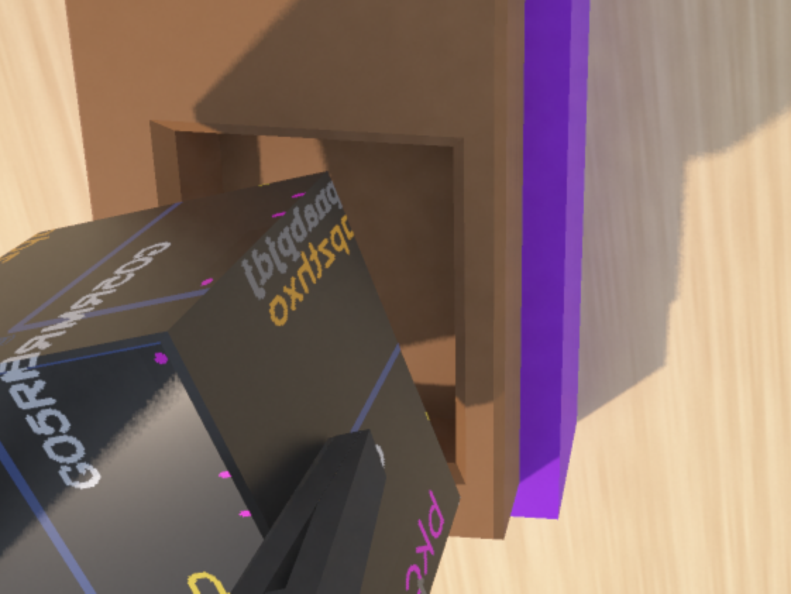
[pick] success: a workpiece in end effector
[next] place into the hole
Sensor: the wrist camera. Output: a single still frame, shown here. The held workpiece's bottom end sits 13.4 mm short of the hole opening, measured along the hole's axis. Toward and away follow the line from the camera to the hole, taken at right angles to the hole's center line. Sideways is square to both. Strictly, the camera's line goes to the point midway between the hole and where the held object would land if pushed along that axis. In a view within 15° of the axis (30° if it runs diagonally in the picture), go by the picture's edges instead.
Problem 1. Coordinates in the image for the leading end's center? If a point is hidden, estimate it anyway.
(264,369)
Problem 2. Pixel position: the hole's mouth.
(316,312)
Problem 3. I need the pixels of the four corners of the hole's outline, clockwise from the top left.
(165,134), (448,151), (452,472), (197,456)
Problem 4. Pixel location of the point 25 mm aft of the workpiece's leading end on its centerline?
(130,547)
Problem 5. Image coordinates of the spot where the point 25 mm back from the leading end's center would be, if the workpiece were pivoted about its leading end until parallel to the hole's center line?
(126,526)
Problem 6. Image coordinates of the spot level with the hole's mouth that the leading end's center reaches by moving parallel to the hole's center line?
(312,314)
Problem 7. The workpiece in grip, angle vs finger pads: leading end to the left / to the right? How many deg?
right, 3 degrees
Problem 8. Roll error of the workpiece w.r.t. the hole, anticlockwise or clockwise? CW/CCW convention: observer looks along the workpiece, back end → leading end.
anticlockwise
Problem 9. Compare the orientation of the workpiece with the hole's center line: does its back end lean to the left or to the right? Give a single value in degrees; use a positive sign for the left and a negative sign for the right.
-4
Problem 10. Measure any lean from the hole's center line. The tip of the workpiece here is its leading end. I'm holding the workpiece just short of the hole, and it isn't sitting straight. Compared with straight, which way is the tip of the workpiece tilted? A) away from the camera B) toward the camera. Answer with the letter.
B
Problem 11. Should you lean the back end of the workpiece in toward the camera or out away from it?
toward
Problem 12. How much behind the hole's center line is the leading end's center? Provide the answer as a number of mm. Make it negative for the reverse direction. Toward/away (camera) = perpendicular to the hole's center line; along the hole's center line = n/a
0.6
